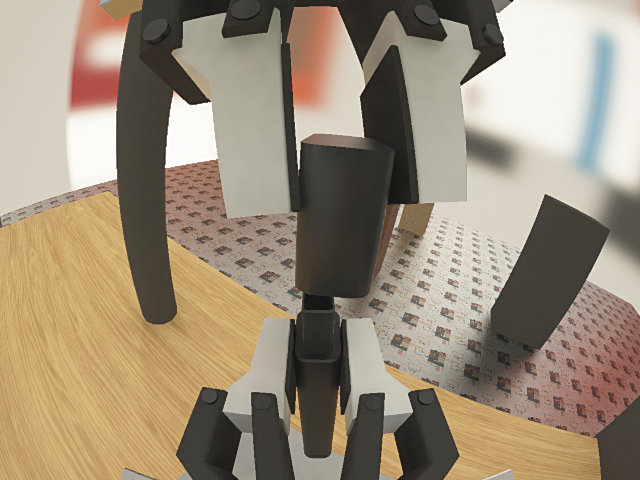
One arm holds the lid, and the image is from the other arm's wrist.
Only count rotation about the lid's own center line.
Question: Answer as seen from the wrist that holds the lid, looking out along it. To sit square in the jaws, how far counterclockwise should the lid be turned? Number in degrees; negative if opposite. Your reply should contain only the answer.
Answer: 11
